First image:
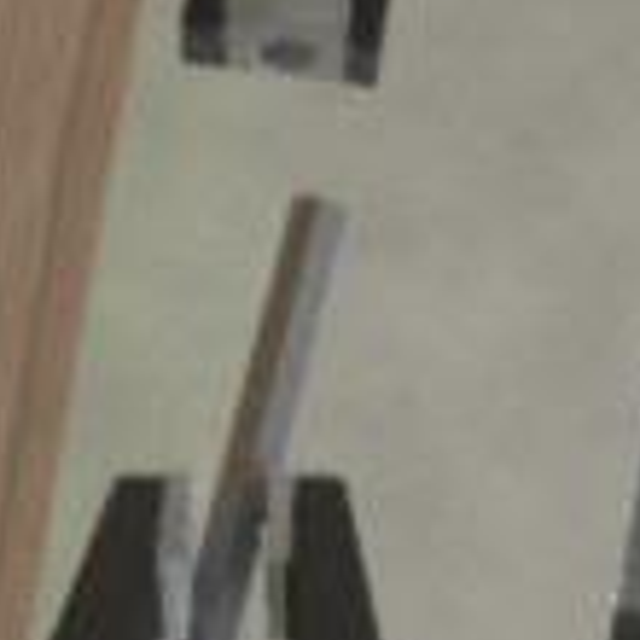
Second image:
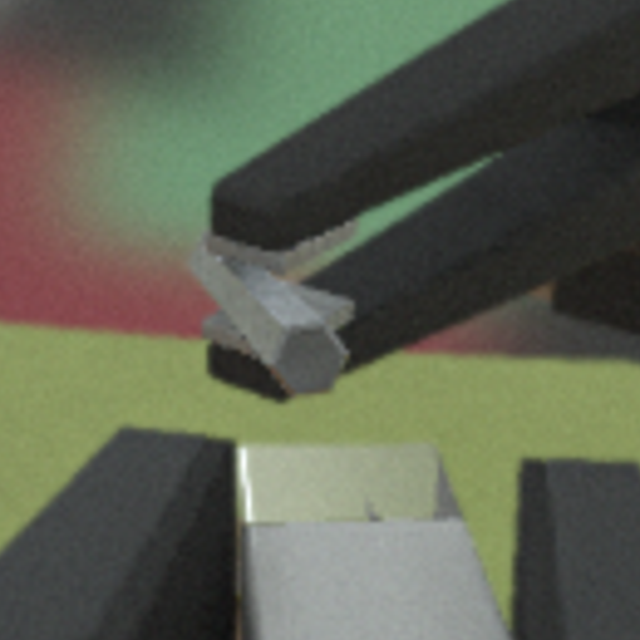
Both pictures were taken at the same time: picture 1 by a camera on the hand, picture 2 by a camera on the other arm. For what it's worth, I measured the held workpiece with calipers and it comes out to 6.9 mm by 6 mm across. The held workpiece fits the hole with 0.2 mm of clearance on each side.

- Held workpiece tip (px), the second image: (309, 360)
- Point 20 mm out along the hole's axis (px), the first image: (283, 219)
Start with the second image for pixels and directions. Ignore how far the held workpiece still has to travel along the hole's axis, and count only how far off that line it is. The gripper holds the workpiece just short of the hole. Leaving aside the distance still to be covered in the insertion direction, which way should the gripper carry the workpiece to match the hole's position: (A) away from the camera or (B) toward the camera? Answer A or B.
A
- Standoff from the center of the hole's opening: 18.4 mm
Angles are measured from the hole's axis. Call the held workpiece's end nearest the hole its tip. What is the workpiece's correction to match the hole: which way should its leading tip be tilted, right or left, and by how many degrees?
Left, 9 degrees
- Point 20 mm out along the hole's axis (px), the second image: (304, 393)
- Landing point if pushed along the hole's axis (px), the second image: (336, 479)
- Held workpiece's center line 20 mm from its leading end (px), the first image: (273, 382)
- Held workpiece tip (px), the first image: (319, 205)
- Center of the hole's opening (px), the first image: (285, 57)
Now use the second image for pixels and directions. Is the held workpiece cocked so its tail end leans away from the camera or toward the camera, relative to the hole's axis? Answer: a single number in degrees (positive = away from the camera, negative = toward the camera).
12
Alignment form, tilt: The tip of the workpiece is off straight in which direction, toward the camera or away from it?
The tip is off straight by 12° toward the camera.
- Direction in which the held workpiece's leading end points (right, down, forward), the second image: [0.41, 0.05, -0.91]
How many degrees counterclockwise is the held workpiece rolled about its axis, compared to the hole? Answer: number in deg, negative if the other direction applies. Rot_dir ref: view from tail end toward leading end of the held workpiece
-6
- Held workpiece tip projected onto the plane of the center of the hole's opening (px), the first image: (320, 56)
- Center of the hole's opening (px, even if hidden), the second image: (333, 526)
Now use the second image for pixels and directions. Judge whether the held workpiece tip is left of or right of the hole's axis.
Right
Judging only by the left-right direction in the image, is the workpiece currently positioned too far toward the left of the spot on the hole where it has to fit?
No
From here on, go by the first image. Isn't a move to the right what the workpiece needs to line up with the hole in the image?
No
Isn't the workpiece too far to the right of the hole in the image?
Yes
